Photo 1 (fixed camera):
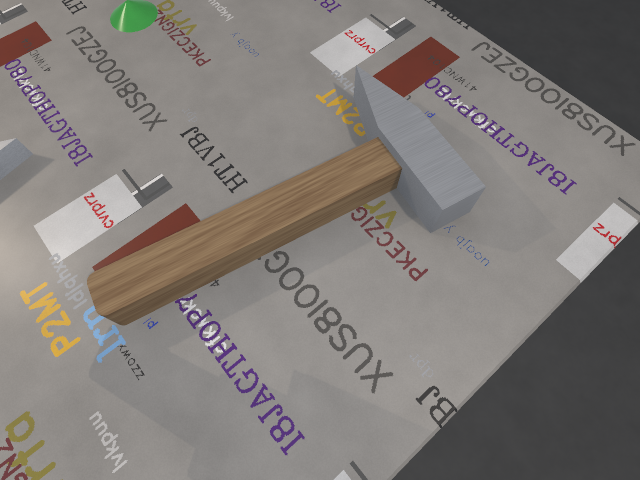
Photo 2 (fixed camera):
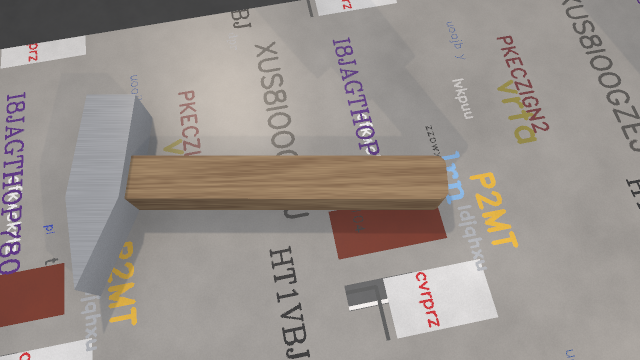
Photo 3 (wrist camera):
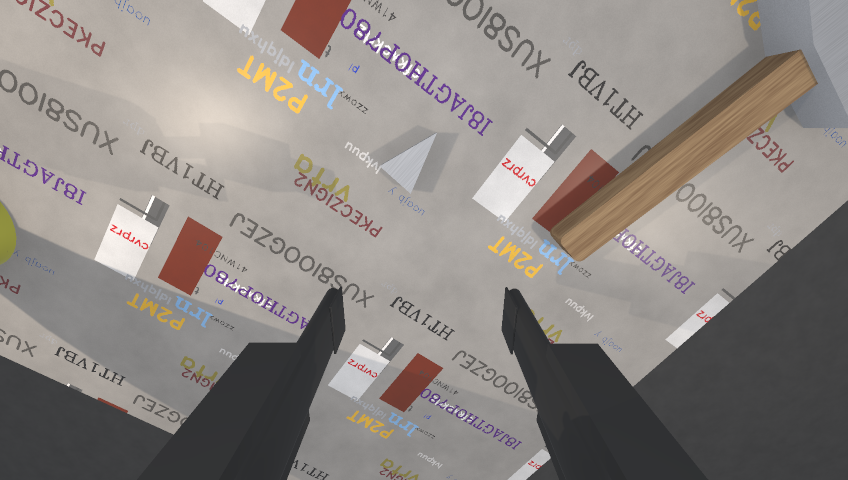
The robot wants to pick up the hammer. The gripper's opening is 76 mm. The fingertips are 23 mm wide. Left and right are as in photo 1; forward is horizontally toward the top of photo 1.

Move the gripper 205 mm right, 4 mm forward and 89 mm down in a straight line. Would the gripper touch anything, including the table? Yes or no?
No
